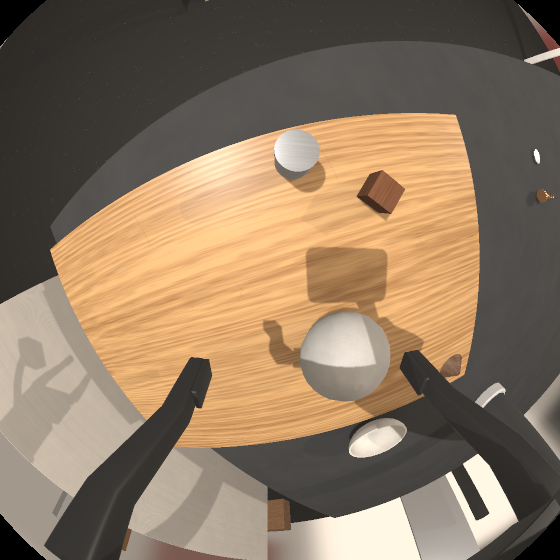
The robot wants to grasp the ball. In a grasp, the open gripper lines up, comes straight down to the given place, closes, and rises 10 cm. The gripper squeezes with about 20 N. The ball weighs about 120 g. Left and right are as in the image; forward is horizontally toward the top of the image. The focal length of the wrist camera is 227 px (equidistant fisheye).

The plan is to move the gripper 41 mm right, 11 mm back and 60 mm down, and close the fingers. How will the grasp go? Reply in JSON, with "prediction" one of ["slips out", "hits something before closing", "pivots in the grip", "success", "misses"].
{"prediction": "slips out"}
